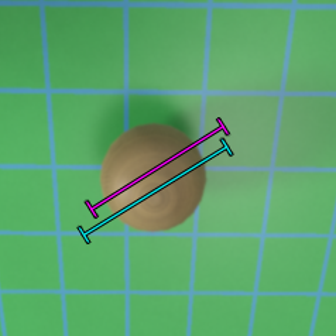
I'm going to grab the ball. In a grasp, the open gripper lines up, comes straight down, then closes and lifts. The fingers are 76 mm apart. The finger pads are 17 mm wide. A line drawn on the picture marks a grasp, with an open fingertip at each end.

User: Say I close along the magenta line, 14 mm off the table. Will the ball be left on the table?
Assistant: No.
